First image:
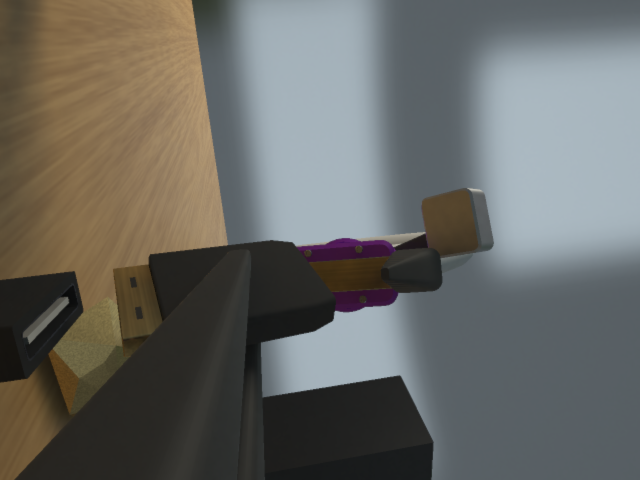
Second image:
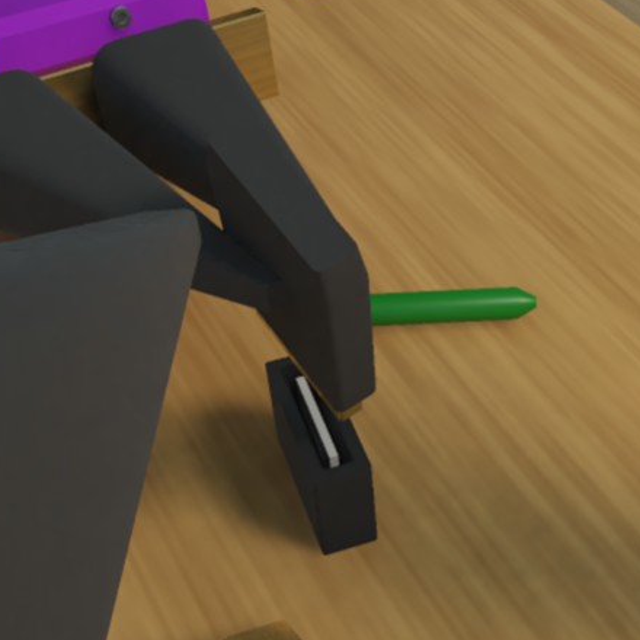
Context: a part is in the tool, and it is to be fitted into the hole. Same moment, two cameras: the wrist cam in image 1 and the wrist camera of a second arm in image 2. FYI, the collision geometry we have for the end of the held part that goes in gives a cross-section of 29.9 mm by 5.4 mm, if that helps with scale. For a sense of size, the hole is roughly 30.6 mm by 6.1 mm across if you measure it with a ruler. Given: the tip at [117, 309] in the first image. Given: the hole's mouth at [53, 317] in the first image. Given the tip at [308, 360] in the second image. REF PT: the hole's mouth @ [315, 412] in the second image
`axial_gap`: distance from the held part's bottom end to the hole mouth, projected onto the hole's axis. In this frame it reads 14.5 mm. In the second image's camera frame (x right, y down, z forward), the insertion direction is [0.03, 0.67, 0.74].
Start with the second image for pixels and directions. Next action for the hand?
Swing the part's back end 16 degrees away from the viewer, pivoting on its tip. Twist it 16 degrees clockwise, as seen from its back end. Then slide it straight in.
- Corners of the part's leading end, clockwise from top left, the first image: [112, 267], [121, 339], [124, 358], [114, 285]
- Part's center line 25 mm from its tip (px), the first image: [220, 292]
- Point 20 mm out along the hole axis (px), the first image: [141, 306]
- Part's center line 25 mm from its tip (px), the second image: [296, 286]
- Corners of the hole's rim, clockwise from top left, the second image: [281, 368], [309, 360], [353, 461], [323, 469]
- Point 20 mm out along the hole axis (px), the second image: [306, 338]
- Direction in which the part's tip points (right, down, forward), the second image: [0.00, 0.43, 0.90]
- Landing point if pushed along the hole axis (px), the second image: [315, 412]
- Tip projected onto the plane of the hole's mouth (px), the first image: [53, 317]
